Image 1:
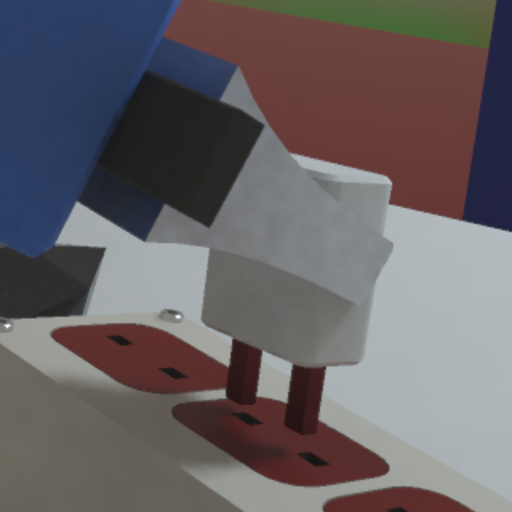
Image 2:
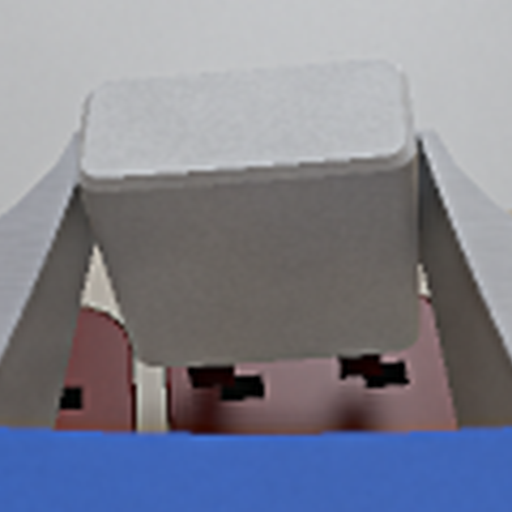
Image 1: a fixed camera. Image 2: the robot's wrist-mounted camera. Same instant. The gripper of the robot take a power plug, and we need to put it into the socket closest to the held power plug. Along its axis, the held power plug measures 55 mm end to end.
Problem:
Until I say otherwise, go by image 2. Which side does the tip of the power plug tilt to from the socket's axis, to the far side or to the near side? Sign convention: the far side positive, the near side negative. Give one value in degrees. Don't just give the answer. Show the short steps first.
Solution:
If it were straight, the power plug would be seen about 33° from end-on
It's seen about 33° from end-on
Its rear end leans 33 - 33 = 0°
Answer: 0
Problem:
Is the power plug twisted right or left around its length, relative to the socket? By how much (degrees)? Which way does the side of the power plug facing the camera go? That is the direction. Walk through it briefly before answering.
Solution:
Across its tip, its midline runs from (193, 378) to (382, 366)
Matched to the socket, that would run from (193, 386) to (381, 358)
So it's rolled about 5° left
Answer: Left, 5°
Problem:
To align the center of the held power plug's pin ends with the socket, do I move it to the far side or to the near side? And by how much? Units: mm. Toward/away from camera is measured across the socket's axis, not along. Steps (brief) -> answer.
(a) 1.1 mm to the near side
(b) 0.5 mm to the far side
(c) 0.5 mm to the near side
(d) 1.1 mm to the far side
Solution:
Image 2: tip at (287, 373), socket at (313, 381)
Image 1: tip at (269, 415), socket at (279, 438)
Let g be the gap along the axis, d the offset away from image 2's camera, and s the offset to the right in image 2
s ≈ -4.1 mm
In image 2 it looks 1.0 mm out along the axis: 0.55 g + 0.84 d + 0.02 s = 1.0
In image 1 it looks 4.3 mm out along the axis: 0.93 g + 0.21 d - 0.28 s = 4.3
Solving: g = 3.6 mm, d = -1.1 mm
Answer: d
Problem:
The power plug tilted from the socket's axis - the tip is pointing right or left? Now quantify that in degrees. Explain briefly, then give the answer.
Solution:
Tip at (287, 373)
50 mm back along its center line: (247, 145)
If it were straight, that would be at (295, 139)
The difference has a component of 47.4 px left
At about 8.47 px/mm, that's 47.4 / 8.47 = 5.6 mm
Its rear end leans asin(5.6 / 50) = 6° that way, so its tip points right
Answer: Right, 6°
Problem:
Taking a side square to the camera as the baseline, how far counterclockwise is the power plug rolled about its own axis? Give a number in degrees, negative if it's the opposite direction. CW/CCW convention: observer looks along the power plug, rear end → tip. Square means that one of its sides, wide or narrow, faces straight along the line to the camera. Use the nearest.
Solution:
-7
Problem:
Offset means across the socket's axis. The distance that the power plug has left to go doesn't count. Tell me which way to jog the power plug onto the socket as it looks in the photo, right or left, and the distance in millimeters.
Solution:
Right, 4.1 millimeters
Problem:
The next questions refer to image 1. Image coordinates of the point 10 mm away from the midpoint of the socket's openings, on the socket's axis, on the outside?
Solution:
(289, 396)
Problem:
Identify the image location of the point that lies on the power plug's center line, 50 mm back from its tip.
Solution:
(301, 185)
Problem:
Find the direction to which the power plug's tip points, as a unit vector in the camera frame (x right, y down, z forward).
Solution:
[-0.12, 0.94, 0.32]
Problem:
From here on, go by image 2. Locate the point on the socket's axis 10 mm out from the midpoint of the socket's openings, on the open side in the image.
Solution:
(316, 344)
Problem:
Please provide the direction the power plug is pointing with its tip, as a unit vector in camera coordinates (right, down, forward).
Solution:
[0.11, 0.79, 0.60]
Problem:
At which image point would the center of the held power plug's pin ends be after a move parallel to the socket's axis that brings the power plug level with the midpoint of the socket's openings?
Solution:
(286, 386)
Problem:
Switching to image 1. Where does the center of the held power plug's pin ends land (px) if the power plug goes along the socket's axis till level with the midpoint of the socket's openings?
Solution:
(265, 430)
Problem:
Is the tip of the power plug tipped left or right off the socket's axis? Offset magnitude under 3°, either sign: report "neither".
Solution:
Right
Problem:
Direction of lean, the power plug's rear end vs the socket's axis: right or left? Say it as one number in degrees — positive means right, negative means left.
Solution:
-5
